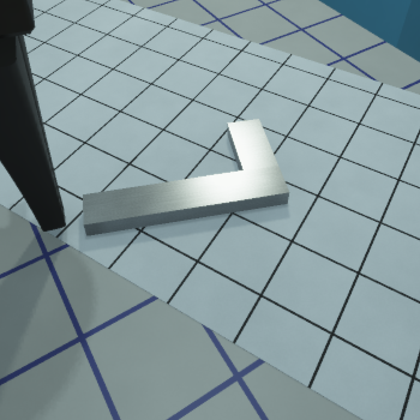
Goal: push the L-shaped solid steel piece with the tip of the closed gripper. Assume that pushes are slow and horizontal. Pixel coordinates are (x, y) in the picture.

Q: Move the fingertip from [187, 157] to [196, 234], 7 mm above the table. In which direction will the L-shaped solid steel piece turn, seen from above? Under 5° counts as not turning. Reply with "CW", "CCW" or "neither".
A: CCW
